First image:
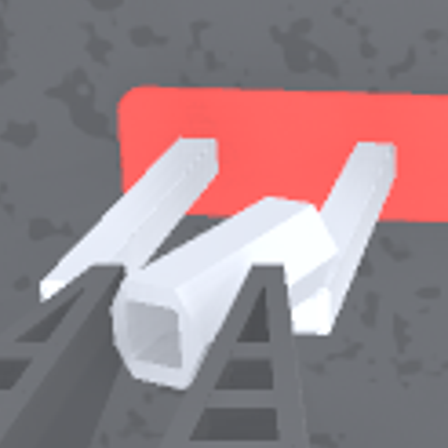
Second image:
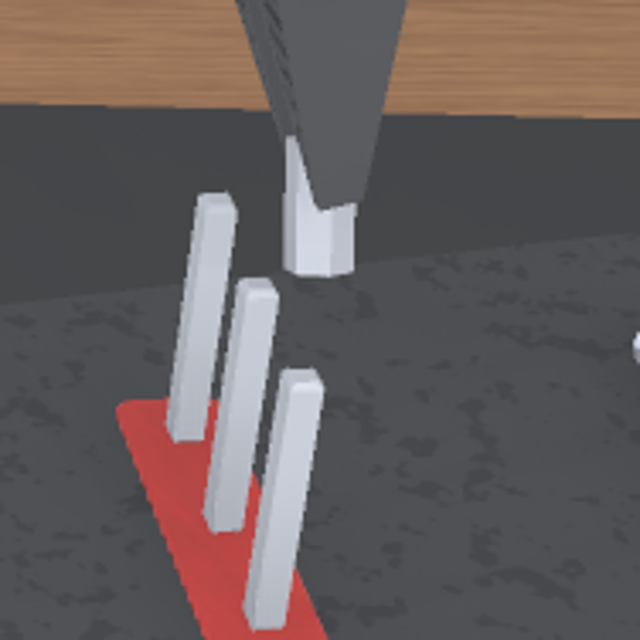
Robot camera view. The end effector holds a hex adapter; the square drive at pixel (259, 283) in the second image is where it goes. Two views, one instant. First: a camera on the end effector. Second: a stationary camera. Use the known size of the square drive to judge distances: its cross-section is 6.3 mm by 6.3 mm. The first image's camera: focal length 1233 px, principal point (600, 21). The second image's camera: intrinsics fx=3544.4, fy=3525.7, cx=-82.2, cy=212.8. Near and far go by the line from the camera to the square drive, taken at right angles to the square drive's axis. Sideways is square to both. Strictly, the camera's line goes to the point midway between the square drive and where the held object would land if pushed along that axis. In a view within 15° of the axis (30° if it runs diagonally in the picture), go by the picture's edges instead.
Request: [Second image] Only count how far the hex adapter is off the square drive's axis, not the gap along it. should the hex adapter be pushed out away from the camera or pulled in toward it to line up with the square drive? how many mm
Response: pulled in toward the camera, 3.9 mm

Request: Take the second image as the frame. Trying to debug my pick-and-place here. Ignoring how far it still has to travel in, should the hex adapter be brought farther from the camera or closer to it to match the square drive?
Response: Closer

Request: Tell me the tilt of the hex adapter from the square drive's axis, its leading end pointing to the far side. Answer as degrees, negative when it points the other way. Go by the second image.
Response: -20

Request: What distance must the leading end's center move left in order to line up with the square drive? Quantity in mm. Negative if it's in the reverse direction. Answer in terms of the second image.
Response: 10.2

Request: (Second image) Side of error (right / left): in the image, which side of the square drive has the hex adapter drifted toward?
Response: Right
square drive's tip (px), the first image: (302, 315)
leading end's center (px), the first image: (294, 242)
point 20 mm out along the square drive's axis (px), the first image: (260, 402)
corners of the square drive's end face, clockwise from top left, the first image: (280, 295), (322, 296), (323, 334), (281, 333)
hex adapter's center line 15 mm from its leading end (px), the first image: (214, 295)
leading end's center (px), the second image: (318, 270)
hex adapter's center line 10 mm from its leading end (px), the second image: (319, 217)
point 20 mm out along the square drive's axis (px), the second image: (273, 190)
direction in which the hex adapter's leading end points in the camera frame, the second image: [0.00, 0.98, 0.18]
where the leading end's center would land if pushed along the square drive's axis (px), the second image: (316, 281)
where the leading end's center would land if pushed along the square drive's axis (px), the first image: (299, 234)
